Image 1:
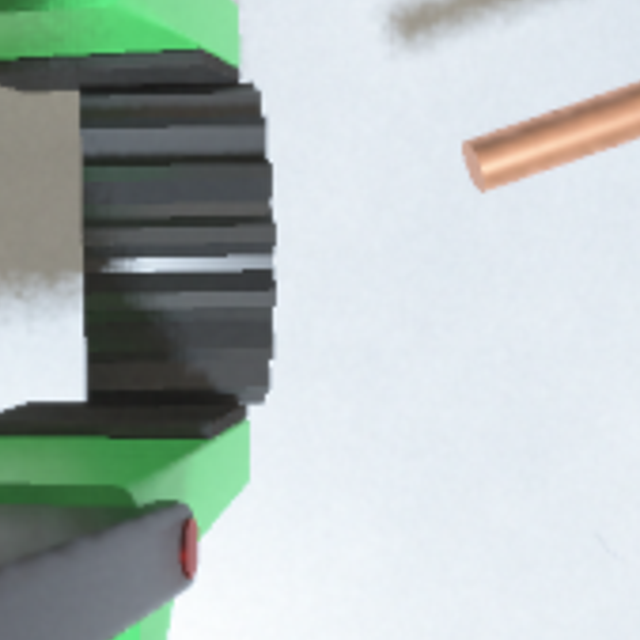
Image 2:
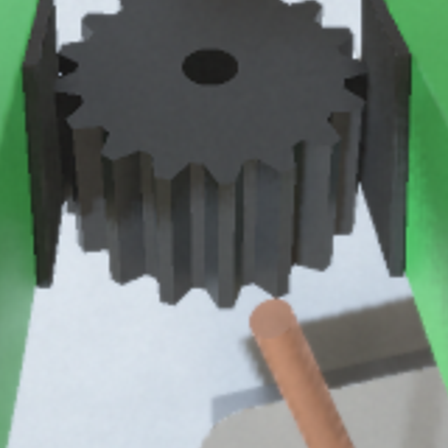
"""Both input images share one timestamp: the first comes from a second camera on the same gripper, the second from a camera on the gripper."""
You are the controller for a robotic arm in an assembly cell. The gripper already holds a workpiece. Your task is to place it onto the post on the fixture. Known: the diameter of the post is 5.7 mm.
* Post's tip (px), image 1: (473, 167)
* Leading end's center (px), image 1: (256, 242)
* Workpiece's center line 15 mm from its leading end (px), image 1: (111, 245)
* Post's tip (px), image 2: (271, 318)
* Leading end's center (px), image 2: (211, 188)
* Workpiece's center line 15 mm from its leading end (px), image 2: (210, 88)
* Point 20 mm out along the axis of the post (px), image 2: (221, 211)
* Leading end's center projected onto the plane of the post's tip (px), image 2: (270, 317)
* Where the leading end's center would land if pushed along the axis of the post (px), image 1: (473, 167)
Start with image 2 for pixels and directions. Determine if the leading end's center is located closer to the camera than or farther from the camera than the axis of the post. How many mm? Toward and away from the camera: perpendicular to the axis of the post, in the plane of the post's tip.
0 mm
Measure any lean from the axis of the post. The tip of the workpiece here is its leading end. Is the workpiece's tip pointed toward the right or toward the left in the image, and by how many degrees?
Toward the left, 17.1°
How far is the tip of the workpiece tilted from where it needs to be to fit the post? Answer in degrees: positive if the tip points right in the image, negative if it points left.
-17.1°
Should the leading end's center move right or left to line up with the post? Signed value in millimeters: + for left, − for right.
0
